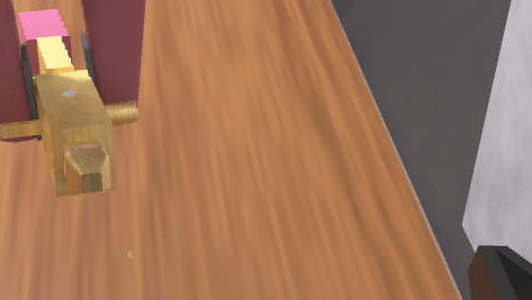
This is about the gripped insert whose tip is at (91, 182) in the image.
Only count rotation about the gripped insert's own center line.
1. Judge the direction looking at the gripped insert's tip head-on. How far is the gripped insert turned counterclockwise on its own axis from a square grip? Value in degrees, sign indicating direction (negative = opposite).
-5
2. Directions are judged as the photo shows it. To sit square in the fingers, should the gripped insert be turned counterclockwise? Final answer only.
Yes
